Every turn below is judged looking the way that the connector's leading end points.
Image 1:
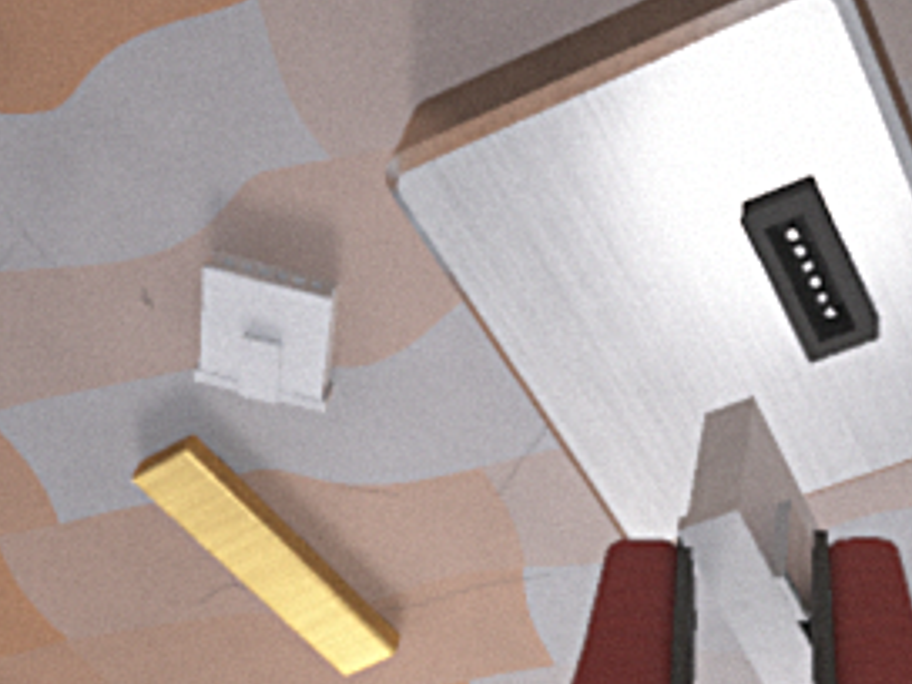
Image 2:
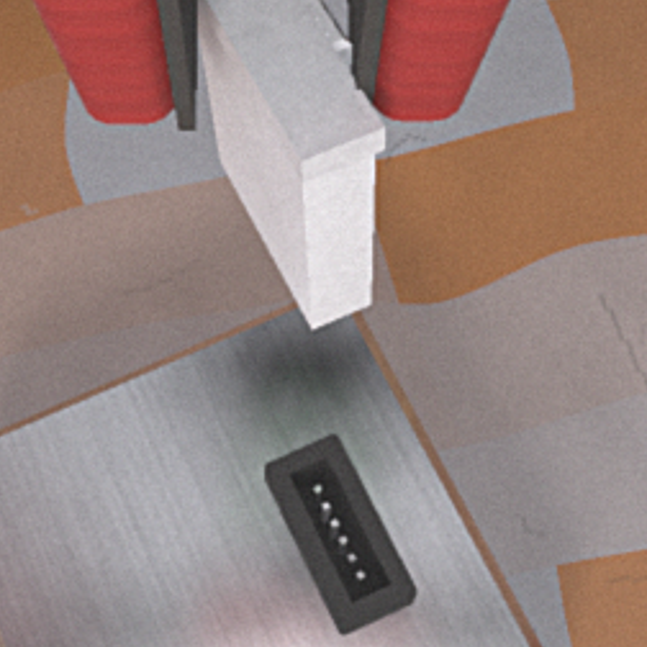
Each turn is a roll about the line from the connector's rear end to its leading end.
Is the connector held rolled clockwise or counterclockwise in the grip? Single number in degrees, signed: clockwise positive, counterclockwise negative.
-24
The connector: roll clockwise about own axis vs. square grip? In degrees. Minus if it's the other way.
-24
